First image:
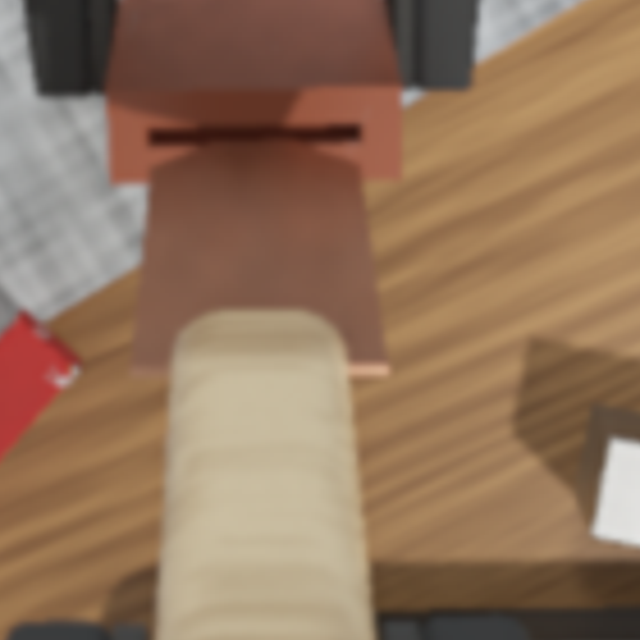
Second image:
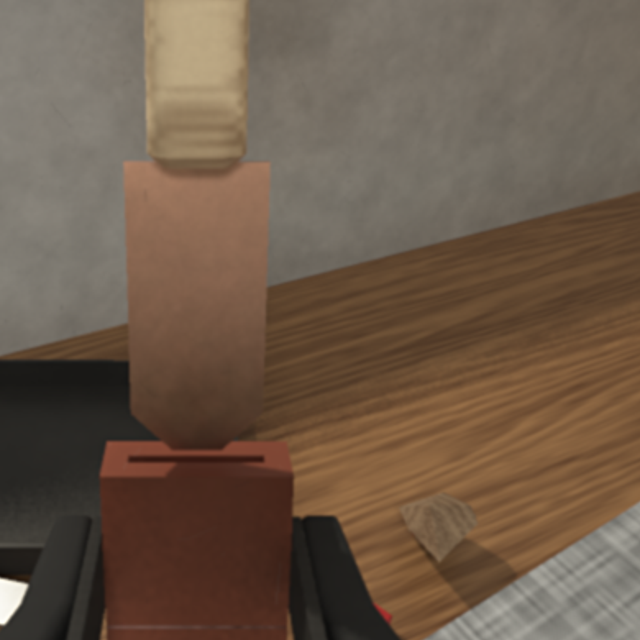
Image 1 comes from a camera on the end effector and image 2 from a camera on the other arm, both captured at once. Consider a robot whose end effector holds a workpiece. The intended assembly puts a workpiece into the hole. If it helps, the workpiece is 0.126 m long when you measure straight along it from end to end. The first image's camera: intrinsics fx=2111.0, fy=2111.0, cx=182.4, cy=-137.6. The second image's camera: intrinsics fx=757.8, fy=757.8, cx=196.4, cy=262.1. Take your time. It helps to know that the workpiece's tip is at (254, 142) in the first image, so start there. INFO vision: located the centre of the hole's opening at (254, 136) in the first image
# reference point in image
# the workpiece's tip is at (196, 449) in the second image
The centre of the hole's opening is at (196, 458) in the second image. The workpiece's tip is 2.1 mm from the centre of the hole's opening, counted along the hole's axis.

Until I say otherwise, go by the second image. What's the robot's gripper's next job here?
It's lined up and straight, so push it straight in.
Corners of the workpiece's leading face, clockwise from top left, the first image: (214, 141), (293, 140), (294, 143), (214, 145)
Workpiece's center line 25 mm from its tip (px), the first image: (256, 232)
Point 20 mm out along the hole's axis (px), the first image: (255, 205)
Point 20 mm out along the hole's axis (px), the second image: (196, 364)
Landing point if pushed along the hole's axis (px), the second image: (196, 458)
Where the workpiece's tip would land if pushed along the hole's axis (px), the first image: (254, 136)
